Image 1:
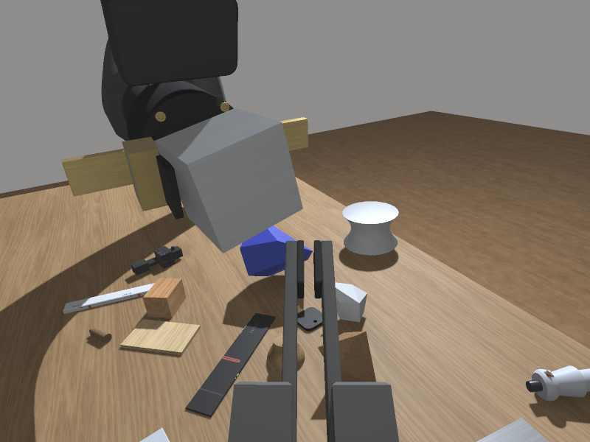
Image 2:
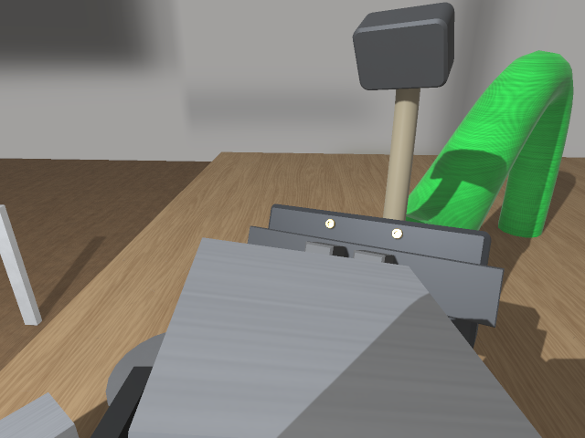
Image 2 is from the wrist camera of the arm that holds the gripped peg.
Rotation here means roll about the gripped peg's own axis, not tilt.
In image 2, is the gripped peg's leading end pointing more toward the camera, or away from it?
away
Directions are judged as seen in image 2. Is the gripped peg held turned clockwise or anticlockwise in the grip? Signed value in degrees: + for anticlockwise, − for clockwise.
-11
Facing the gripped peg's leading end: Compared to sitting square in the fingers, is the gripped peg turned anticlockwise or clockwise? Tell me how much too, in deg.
11° anticlockwise
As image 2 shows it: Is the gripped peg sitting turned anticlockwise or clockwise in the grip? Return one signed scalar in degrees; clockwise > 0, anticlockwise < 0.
11
